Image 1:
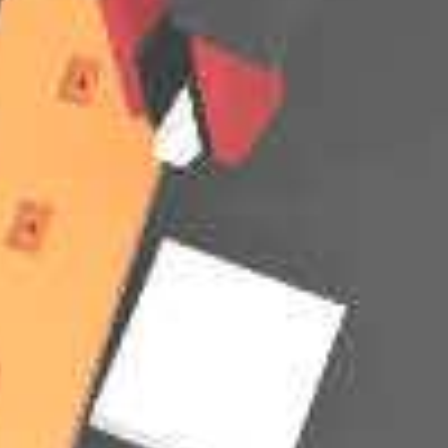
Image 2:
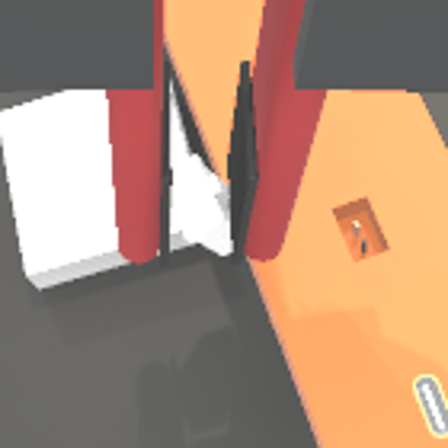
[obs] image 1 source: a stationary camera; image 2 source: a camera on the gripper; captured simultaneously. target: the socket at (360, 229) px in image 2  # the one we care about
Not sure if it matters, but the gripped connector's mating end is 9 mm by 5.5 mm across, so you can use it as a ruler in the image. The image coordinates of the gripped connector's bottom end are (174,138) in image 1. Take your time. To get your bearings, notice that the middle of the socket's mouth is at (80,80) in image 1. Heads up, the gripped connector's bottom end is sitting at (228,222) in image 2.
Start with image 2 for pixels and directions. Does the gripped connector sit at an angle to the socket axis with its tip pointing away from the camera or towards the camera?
Away
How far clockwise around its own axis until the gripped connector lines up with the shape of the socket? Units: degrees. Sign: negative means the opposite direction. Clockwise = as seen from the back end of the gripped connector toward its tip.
3
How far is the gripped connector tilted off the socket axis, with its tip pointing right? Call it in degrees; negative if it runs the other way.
15
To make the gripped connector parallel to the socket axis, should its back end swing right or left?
Right
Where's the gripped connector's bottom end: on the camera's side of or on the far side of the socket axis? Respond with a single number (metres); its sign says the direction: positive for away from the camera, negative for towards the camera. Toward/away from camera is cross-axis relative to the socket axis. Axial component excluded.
0.0026
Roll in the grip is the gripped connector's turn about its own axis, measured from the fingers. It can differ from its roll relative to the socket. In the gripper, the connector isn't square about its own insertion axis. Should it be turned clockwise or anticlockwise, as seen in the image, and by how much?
clockwise, 22°
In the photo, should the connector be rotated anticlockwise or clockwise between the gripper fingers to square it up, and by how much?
It should be rotated 22° clockwise between the fingers.
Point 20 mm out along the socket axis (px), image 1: (87,22)
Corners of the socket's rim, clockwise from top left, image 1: (72,52), (104,62), (89,108), (56,98)
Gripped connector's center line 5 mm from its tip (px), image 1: (184,127)
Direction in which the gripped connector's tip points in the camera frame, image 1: [-0.28, 0.36, 0.89]
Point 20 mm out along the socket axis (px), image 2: (363,173)
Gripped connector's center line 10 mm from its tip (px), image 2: (203,205)
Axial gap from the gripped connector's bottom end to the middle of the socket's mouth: 0.0029 m
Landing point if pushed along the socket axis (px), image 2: (230,229)
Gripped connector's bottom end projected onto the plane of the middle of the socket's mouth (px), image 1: (172,146)
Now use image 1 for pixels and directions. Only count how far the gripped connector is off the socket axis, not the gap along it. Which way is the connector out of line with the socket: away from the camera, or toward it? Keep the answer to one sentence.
It is out of line toward the camera.
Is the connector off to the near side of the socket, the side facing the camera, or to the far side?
near
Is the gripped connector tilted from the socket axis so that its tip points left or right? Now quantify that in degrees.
16 deg left
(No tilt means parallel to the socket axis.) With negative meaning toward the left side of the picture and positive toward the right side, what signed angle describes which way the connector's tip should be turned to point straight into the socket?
+16°
